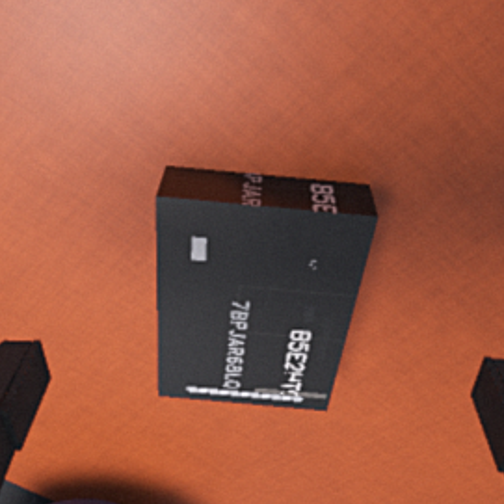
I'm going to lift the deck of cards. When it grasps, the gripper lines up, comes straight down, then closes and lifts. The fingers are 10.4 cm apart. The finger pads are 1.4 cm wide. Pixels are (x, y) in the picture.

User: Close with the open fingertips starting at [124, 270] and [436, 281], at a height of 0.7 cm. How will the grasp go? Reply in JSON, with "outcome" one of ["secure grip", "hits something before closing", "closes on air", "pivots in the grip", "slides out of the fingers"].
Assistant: {"outcome": "secure grip"}
